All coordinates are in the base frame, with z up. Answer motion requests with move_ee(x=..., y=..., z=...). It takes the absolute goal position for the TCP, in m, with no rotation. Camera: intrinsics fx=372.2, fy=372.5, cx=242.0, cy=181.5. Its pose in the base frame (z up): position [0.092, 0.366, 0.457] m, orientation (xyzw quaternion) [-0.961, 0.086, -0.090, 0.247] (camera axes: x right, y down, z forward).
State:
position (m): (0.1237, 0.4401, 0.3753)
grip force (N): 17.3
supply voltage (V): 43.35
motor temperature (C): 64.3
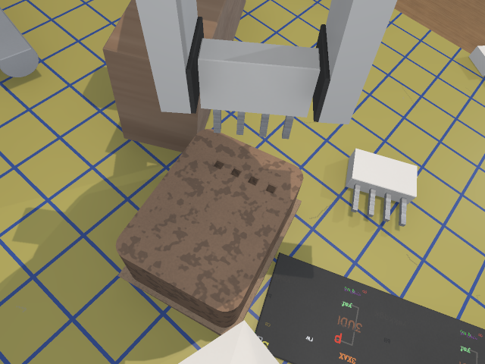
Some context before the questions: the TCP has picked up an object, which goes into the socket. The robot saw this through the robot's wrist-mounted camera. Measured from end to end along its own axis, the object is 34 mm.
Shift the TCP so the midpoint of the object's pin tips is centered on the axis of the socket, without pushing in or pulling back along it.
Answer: move_ee(x=0.1225, y=0.4389, z=0.3753)
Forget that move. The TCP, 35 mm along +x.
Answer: move_ee(x=0.1587, y=0.4401, z=0.3753)
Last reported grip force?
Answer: 17.3 N
